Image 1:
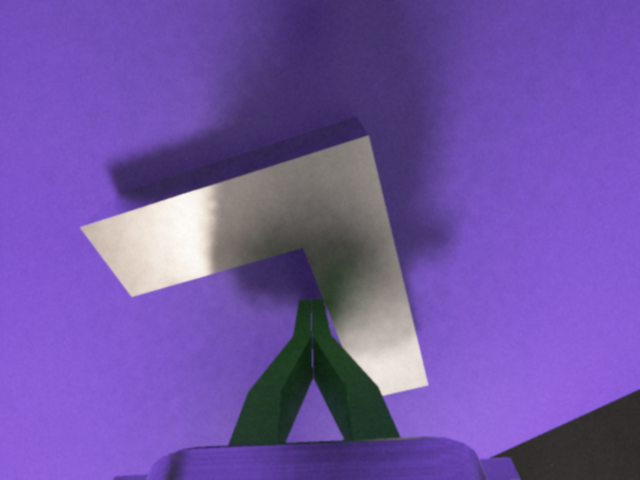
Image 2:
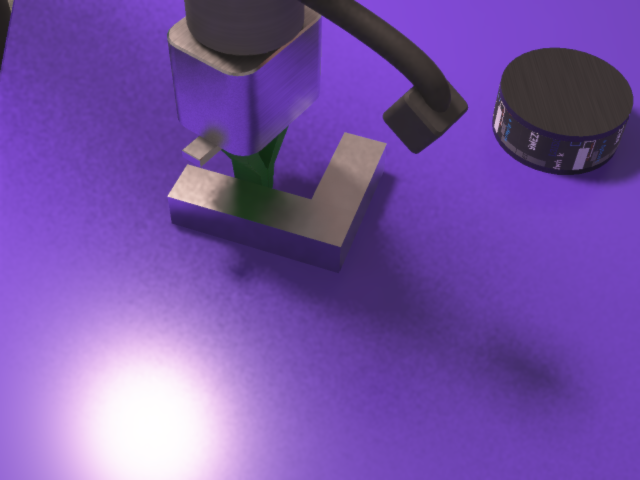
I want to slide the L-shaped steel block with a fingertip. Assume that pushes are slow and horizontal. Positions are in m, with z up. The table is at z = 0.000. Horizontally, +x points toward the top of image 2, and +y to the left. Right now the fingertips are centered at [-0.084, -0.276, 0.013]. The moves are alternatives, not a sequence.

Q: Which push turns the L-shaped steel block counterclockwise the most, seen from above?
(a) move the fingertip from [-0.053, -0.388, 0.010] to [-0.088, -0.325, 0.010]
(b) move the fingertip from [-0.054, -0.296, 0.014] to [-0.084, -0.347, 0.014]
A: (a)

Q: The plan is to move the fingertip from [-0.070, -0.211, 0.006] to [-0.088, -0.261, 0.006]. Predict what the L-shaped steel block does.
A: It slides along with almost no turn.

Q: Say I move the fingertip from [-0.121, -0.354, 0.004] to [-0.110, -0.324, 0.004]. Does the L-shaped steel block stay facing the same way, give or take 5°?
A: Yes

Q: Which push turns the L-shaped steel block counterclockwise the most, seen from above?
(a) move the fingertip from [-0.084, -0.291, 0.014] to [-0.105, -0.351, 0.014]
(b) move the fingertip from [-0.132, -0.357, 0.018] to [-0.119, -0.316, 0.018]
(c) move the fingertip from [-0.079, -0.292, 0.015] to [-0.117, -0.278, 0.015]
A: (c)

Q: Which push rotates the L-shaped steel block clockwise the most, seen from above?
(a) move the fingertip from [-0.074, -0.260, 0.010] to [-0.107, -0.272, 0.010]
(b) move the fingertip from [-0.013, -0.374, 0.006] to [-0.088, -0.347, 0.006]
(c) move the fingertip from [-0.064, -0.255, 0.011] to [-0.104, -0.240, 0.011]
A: (b)
